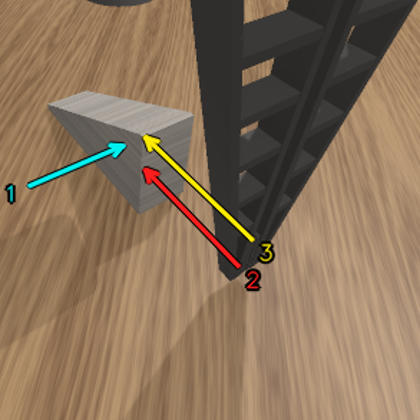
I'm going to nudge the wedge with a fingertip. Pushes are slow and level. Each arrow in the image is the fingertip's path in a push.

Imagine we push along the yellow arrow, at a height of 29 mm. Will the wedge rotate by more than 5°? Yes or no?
No
